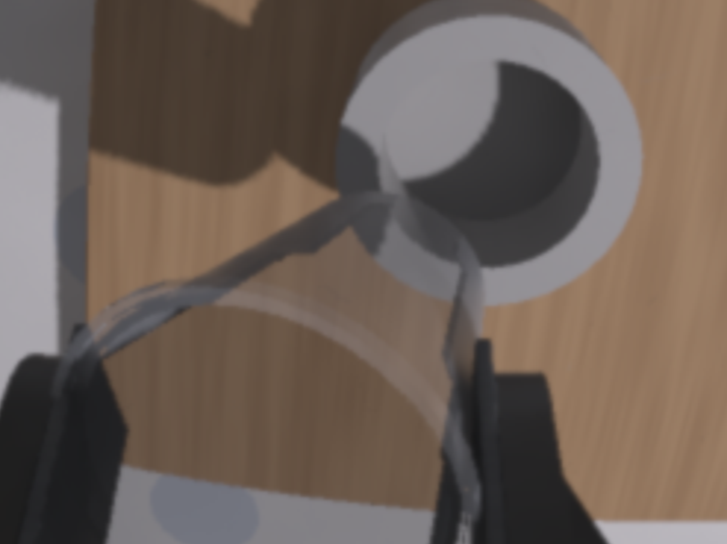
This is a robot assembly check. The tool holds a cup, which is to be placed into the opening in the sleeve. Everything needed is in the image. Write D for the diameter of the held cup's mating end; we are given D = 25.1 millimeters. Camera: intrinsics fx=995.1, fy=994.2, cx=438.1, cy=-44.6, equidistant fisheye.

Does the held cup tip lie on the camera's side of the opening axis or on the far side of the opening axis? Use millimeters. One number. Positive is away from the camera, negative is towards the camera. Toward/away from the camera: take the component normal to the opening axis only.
11
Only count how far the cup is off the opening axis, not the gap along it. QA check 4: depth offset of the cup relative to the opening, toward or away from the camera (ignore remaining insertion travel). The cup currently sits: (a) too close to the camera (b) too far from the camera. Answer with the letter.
b
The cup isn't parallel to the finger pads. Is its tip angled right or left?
Right
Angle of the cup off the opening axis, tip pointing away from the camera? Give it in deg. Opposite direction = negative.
1
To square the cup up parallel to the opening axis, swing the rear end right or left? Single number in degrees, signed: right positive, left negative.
12
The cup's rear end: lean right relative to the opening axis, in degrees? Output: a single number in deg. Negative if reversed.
-12
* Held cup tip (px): (383, 287)
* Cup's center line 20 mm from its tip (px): (332, 364)
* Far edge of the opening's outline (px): (489, 268)
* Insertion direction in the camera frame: [0.00, -0.12, 0.99]
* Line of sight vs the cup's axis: 29 degrees
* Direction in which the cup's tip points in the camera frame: [0.21, -0.10, 0.97]
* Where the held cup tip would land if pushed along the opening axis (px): (387, 246)
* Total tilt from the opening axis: 13 degrees
